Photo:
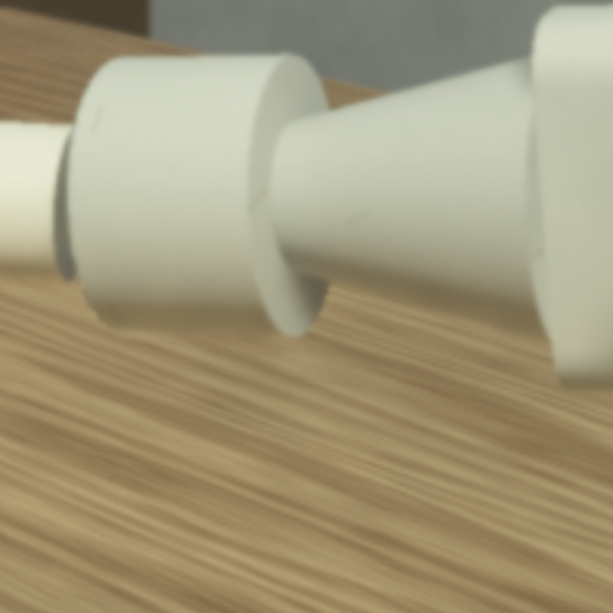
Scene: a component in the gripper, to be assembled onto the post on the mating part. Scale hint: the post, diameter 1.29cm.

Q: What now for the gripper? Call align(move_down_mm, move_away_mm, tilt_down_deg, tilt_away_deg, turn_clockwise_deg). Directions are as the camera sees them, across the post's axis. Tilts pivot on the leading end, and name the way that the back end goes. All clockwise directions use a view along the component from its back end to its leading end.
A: align(1.1, 1.4, 3, 9, 0)
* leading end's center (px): (120, 194)
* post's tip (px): (73, 204)
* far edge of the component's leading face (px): (171, 196)
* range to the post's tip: 20.4 cm
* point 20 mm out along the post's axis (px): (314, 220)
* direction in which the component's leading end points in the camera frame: [-0.89, 0.03, 0.46]
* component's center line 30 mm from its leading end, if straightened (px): (495, 219)
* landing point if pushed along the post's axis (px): (69, 190)
